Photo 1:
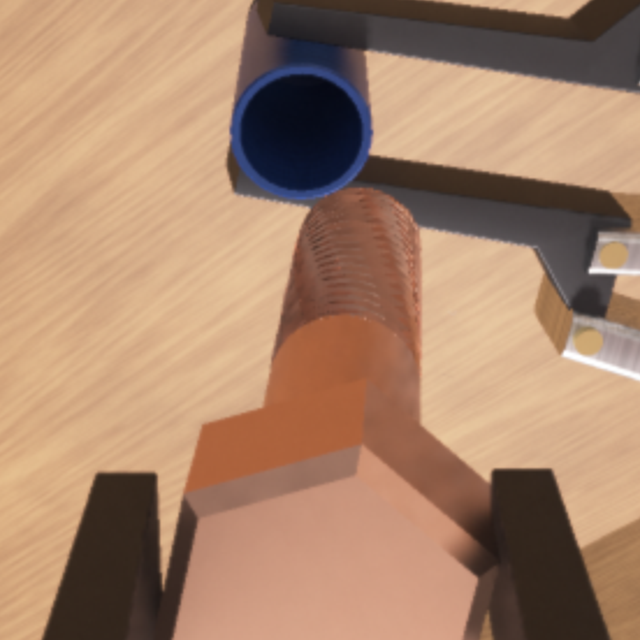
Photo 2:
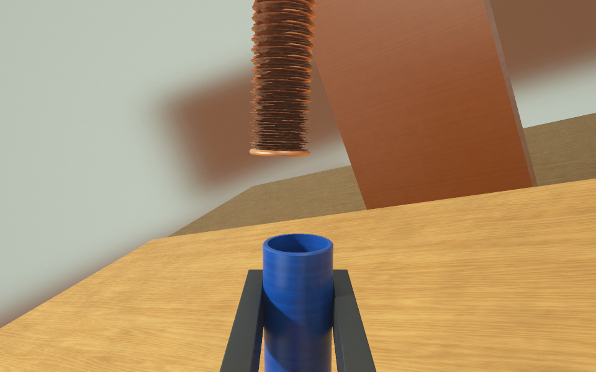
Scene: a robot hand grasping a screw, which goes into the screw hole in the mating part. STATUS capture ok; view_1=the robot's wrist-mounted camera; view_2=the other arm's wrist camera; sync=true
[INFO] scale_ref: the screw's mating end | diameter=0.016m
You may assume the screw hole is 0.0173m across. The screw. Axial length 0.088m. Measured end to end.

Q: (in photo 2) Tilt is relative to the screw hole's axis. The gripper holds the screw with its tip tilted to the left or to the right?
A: The tip is tilted to the left.
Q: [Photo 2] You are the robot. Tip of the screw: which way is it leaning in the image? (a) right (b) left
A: b
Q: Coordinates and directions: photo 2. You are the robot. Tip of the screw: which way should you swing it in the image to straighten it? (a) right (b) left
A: a
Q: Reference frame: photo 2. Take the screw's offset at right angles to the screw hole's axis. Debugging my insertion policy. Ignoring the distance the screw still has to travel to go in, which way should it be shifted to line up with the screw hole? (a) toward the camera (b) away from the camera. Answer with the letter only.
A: b
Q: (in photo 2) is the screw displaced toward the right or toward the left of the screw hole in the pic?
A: toward the left
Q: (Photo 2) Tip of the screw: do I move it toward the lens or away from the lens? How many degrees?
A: Away from the lens, 4°
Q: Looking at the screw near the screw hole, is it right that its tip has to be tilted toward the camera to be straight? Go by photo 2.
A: No
